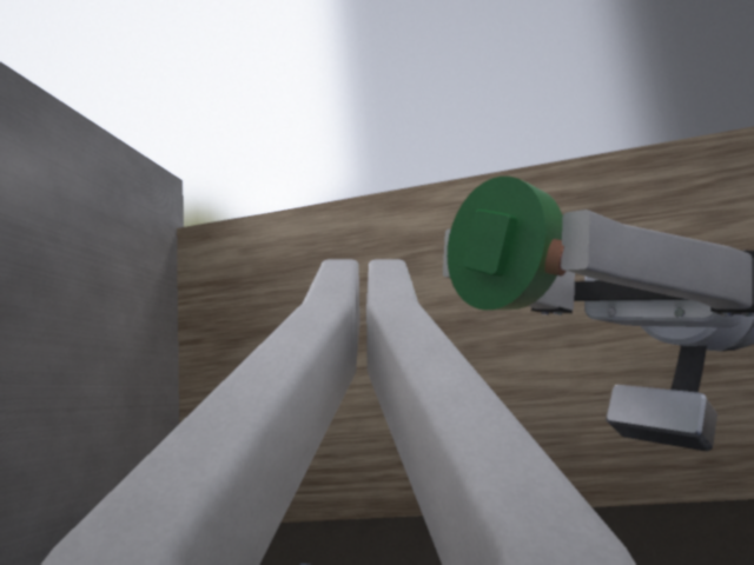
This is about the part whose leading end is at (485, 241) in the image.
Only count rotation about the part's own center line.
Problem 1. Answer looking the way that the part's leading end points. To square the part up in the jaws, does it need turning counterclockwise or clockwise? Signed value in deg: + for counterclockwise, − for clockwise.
-16
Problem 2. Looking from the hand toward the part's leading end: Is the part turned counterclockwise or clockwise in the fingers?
Counterclockwise
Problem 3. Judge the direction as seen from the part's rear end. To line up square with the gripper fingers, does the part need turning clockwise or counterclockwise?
Clockwise
